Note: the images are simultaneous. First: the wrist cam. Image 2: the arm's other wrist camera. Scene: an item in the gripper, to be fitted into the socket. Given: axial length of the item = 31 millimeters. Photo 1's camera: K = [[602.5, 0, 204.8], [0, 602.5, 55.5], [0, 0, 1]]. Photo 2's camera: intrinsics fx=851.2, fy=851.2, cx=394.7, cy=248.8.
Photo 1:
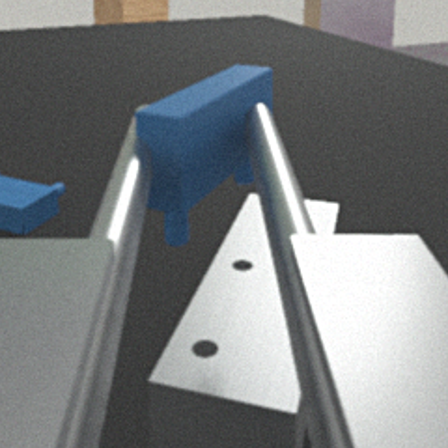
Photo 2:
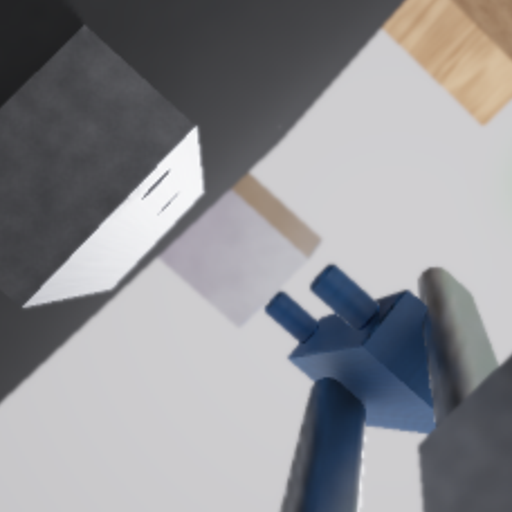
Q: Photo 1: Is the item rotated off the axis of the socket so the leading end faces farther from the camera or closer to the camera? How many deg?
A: 0 degrees
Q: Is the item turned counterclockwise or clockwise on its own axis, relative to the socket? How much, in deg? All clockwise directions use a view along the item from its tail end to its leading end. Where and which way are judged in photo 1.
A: 10 degrees clockwise
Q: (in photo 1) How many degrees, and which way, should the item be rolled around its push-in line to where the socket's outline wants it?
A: 10° counterclockwise.
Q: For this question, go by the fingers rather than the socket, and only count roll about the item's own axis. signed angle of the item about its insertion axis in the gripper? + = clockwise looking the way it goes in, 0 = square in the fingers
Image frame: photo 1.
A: +28°
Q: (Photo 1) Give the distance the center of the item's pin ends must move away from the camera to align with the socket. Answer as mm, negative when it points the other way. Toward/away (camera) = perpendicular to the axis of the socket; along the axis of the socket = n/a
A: 0.4
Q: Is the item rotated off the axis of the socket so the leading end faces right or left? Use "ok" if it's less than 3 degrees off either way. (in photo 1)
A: ok
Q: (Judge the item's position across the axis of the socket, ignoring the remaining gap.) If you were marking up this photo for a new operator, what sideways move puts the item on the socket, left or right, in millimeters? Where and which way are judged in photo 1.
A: Right, 2.8 mm
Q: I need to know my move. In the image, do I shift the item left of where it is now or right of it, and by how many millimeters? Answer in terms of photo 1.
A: Right of it, 2.8 mm
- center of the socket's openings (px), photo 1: (225, 302)
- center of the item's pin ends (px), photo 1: (214, 208)
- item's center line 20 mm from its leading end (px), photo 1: (213, 130)
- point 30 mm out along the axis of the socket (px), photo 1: (225, 191)
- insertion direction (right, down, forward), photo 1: [0.01, 0.98, 0.20]
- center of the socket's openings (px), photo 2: (163, 194)
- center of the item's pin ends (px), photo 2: (292, 288)
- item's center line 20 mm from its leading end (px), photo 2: (381, 367)
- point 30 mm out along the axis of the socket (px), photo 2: (301, 317)
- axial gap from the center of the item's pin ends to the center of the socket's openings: 25.5 mm
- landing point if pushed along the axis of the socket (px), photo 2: (174, 182)
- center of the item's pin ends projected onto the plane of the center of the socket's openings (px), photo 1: (214, 303)
